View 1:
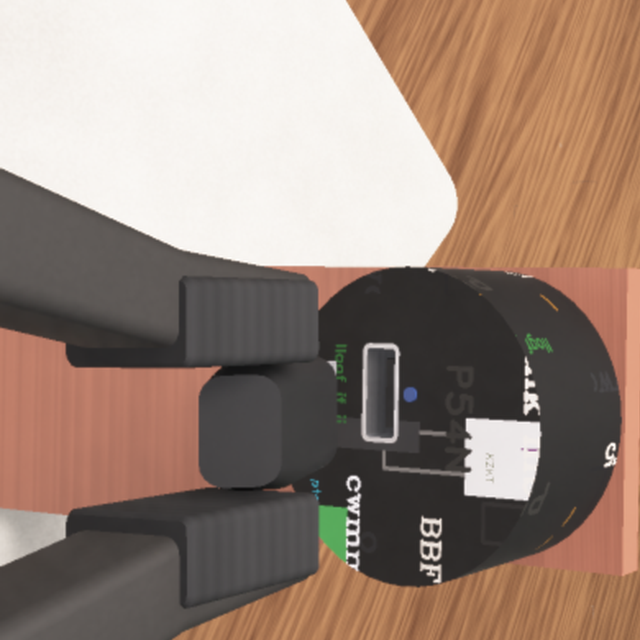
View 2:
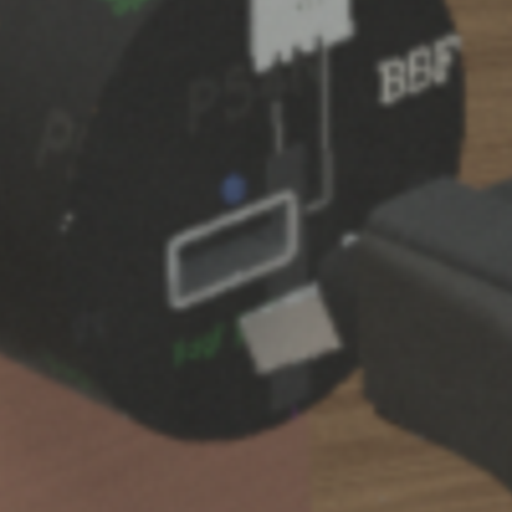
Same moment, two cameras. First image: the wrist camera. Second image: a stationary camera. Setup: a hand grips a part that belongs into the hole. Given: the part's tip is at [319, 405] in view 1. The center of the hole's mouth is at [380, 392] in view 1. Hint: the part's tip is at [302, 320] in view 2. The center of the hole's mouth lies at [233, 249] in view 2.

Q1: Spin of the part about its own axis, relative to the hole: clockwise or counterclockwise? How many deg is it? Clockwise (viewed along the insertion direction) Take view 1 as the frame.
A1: 2 deg counterclockwise
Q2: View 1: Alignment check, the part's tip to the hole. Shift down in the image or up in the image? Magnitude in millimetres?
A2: 1 mm up
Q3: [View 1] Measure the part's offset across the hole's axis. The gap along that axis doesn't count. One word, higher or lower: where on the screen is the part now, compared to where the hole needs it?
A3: lower
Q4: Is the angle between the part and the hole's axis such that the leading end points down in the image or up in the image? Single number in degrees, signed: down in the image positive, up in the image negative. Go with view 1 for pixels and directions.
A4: -3
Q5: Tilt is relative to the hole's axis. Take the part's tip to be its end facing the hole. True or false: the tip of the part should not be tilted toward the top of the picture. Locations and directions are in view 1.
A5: True
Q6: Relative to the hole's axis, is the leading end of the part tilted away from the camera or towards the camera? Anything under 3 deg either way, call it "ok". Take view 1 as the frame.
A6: away
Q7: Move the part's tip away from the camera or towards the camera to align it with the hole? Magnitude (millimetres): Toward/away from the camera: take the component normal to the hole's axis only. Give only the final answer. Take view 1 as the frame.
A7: 5 mm towards
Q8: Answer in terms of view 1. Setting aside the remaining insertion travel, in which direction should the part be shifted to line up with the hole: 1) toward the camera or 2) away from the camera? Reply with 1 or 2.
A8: 1
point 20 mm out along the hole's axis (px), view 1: [265, 403]
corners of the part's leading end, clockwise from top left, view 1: [301, 361], [337, 360], [337, 449], [302, 450]
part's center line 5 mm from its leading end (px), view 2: [338, 308]
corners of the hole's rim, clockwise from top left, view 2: [174, 245], [289, 197], [290, 253], [176, 301]
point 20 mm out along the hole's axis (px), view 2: [409, 329]
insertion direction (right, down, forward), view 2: [-0.71, -0.38, 0.60]
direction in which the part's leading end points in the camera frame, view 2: [-0.60, 0.11, 0.79]
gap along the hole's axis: 6 mm
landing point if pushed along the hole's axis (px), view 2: [248, 295]
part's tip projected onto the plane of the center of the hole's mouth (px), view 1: [353, 402]
